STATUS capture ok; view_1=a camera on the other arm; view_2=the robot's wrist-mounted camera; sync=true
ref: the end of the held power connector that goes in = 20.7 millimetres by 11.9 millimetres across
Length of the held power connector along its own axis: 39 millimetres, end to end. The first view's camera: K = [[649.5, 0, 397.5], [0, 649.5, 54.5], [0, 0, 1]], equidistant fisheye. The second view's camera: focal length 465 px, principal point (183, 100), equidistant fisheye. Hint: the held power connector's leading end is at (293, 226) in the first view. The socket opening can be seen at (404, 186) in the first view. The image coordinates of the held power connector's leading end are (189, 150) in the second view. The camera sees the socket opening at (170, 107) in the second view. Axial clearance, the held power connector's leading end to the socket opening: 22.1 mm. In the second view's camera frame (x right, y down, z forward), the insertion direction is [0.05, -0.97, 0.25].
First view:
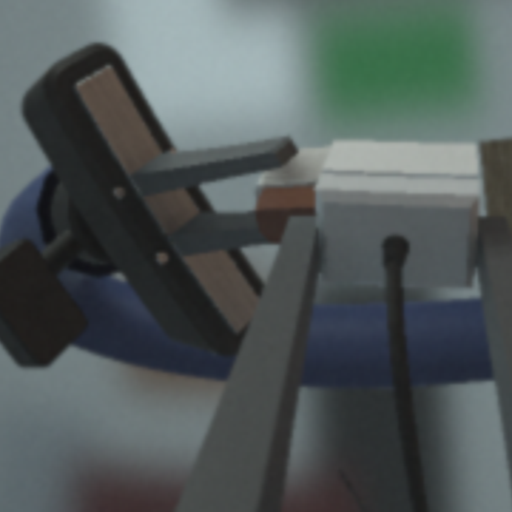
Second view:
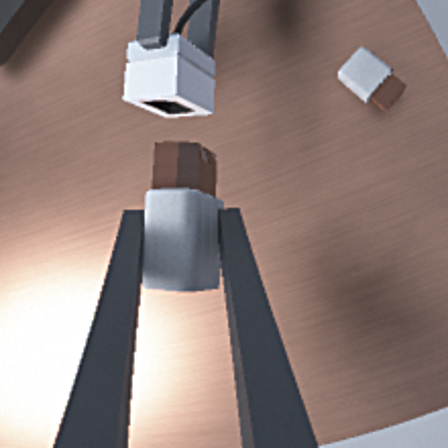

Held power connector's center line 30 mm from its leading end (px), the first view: (306, 179)
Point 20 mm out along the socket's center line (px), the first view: (409, 148)
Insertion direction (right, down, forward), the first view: [-0.08, 0.29, -0.95]
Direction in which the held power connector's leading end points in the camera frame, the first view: [0.01, 0.25, -0.97]
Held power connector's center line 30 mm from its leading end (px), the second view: (184, 255)
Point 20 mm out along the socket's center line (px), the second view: (167, 159)
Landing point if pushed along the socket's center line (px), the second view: (192, 76)
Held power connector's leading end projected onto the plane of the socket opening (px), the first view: (274, 272)
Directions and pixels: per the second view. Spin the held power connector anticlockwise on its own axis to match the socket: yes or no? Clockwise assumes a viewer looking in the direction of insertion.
Yes
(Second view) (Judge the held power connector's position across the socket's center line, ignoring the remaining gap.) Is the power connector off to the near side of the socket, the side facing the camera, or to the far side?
near
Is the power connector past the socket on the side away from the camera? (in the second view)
No
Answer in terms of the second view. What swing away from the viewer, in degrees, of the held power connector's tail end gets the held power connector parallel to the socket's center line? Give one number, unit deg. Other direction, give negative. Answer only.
5
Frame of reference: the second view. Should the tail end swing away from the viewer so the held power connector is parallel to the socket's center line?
Yes
